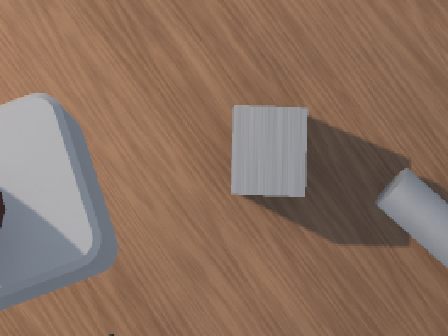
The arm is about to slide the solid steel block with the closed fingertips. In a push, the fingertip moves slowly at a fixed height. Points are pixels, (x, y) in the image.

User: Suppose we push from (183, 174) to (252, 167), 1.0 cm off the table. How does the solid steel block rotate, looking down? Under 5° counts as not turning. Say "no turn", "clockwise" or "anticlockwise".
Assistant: anticlockwise
